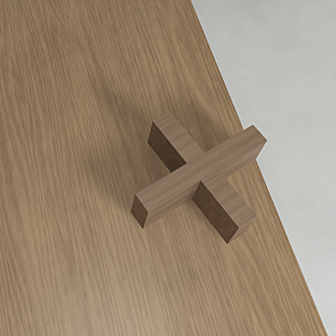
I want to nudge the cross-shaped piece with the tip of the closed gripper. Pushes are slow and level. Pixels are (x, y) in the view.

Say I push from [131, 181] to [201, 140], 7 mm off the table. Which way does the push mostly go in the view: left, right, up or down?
right

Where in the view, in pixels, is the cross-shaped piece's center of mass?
[198, 176]

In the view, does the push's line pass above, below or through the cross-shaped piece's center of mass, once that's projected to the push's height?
Above it

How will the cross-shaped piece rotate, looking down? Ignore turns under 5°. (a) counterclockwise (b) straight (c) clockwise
c
